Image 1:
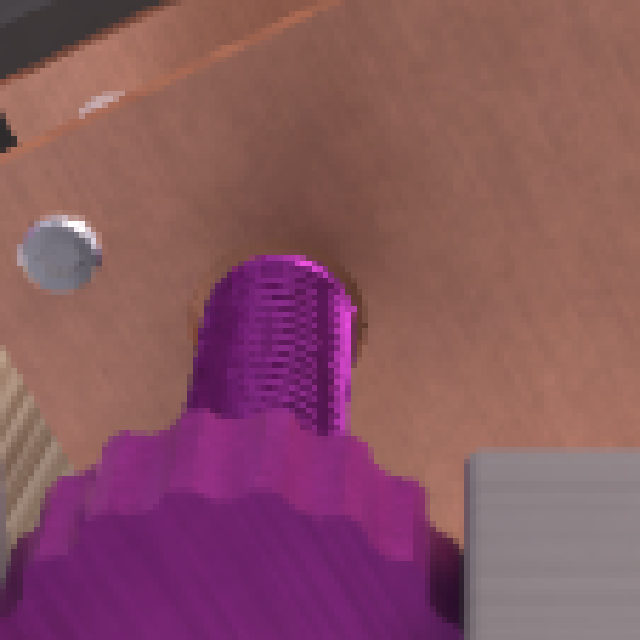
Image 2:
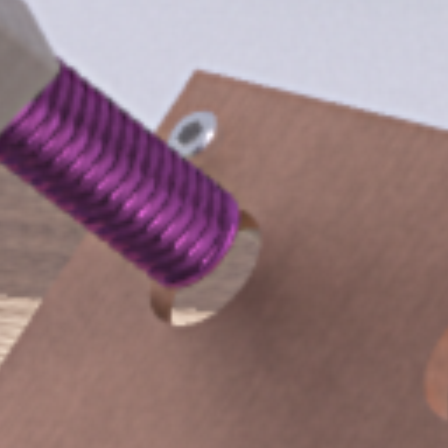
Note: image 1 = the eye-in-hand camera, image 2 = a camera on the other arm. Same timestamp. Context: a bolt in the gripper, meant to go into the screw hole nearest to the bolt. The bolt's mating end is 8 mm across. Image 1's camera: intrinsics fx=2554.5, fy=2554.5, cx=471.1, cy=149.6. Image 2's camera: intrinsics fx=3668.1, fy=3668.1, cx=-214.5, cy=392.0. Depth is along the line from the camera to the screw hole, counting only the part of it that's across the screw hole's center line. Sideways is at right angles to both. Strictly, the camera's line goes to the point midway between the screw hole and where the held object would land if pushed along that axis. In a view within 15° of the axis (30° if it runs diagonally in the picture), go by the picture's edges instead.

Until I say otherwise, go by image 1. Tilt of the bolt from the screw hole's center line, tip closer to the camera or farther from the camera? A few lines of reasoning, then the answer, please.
Tip at (279, 320)
30 mm back along its center line: (238, 625)
If it were straight, that would be at (226, 589)
The difference has a component of 33.0 px farther from the camera
At about 22.22 px/mm, that's 33.0 / 22.22 = 1.5 mm
Its tail end leans asin(1.5 / 30) = 3° that way, so its tip points closer to the camera
Answer: closer

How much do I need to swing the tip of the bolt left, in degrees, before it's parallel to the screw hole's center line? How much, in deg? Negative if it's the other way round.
-1

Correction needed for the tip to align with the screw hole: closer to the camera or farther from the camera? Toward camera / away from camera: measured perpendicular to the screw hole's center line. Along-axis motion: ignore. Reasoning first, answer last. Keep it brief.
Image 1: tip at (279, 320), screw hole at (277, 322)
Image 2: tip at (197, 241), screw hole at (204, 266)
Let g be the gap along the axis, d the offset away from image 1's camera, and s the offset to the right in image 1
s ≈ 0.1 mm
In image 1 it looks -0.1 mm out along the axis: 0.37 g + 0.93 d = -0.1
In image 2 it looks 1.5 mm out along the axis: 0.81 g + 0.23 d - 0.54 s = 1.5
Solving: g = 2.2 mm, d = -1.0 mm
Answer: farther
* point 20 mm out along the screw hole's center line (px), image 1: (245, 484)
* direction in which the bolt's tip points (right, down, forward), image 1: [-0.02, -0.35, 0.94]
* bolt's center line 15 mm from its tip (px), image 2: (49, 126)
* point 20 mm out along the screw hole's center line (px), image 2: (18, 100)
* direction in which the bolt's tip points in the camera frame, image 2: [0.70, 0.48, 0.53]
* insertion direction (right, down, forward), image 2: [0.66, 0.52, 0.54]
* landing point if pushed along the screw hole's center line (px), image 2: (217, 259)
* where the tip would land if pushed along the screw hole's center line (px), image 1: (282, 304)
